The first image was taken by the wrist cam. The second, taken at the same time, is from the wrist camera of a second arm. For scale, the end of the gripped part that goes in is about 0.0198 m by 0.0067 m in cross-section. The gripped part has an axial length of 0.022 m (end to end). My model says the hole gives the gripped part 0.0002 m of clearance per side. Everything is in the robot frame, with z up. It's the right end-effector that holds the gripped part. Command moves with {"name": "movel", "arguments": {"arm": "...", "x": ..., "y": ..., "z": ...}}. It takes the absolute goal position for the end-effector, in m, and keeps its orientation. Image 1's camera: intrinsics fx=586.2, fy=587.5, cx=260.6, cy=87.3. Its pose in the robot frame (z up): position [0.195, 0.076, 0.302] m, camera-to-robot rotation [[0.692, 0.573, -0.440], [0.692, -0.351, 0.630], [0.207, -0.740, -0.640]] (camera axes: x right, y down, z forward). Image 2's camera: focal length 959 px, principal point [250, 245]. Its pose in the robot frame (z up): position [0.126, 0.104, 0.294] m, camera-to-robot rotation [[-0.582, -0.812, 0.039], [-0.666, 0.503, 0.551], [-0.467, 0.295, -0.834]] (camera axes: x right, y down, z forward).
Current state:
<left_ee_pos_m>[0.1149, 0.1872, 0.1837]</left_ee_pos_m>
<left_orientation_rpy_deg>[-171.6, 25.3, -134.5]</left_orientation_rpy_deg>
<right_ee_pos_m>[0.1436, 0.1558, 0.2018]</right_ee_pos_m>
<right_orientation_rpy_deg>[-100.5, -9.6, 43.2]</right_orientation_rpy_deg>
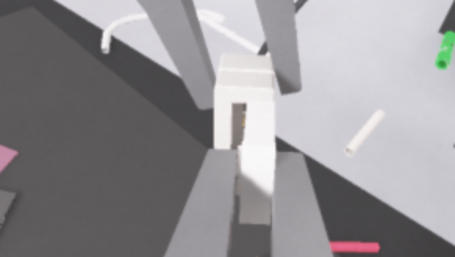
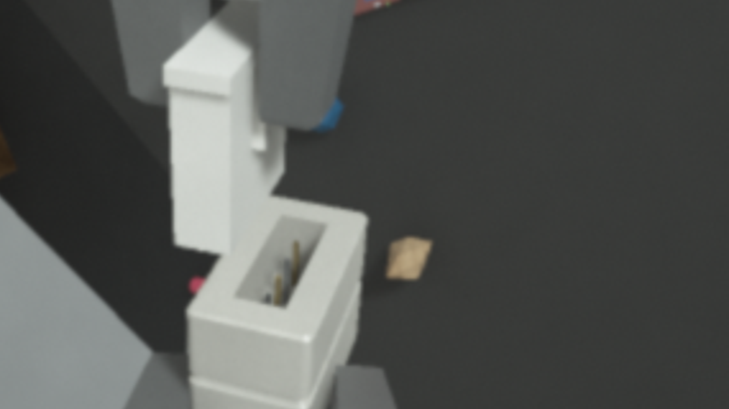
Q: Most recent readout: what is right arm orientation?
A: [-100.5, -9.6, 43.2]
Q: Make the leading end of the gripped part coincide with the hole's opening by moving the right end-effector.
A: {"name": "movel", "arguments": {"arm": "right", "x": 0.1351, "y": 0.1607, "z": 0.1914}}
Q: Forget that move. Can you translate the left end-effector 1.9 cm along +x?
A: {"name": "movel", "arguments": {"arm": "left", "x": 0.1339, "y": 0.1872, "z": 0.1837}}
